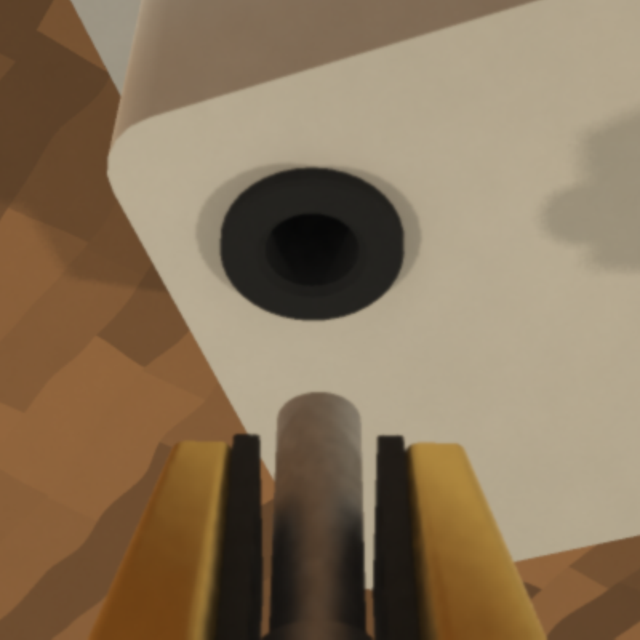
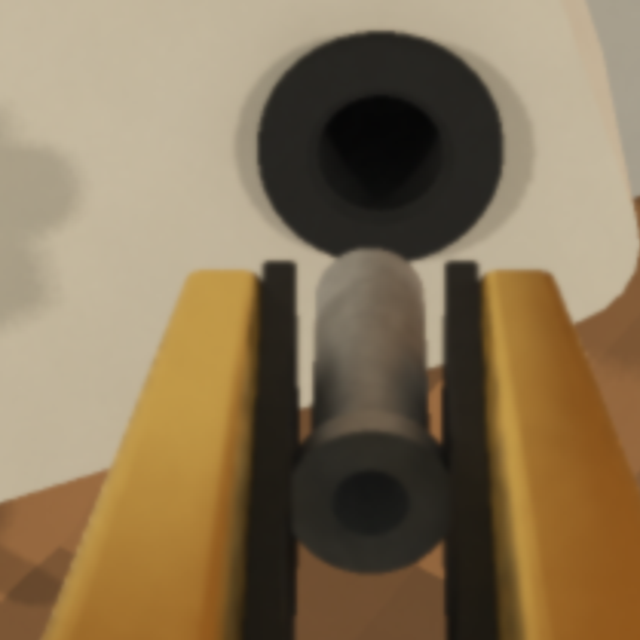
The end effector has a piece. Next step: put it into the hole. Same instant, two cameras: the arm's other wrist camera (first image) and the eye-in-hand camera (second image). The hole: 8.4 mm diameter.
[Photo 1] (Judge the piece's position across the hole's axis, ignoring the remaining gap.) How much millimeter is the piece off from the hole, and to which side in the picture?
0.7 mm to the right

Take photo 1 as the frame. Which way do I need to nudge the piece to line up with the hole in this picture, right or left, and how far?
Left, 0.7 mm
